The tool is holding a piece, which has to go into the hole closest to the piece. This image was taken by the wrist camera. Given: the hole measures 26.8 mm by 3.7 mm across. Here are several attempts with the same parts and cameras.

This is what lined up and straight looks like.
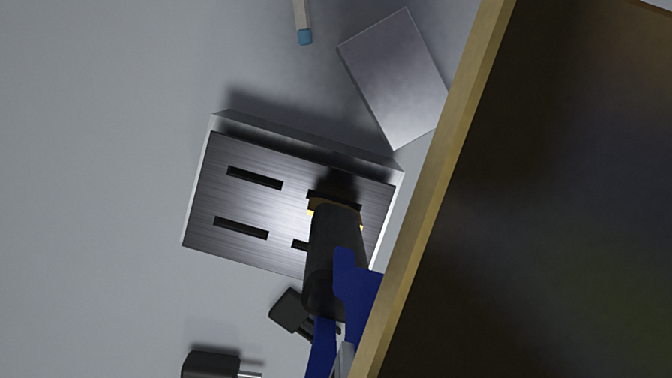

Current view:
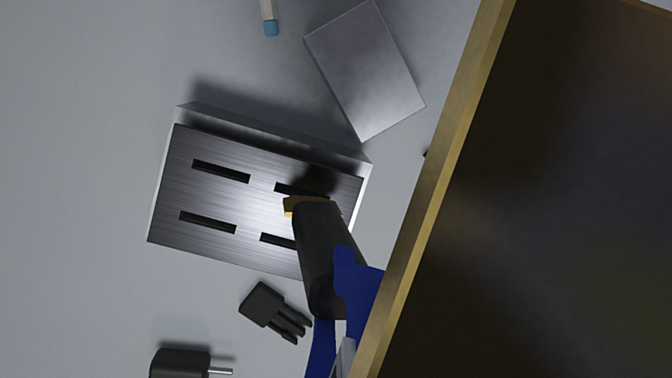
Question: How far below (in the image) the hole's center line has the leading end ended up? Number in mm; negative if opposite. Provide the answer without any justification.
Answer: 0.9
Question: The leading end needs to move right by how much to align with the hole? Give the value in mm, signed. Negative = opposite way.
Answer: -2.6
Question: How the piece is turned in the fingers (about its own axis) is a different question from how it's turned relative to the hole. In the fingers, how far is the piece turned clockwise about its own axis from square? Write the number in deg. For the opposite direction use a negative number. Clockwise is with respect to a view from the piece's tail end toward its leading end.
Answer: -11
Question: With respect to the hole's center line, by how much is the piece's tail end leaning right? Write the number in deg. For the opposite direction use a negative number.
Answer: 5
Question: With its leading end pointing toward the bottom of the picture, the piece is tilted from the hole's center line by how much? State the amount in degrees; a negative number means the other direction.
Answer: -1
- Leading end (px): (307, 197)
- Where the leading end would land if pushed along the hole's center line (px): (307, 195)
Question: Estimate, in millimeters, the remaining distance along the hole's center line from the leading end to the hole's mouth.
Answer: Can't tell exactly from nearly end-on: probably 0 to 23 mm. A side view would help.
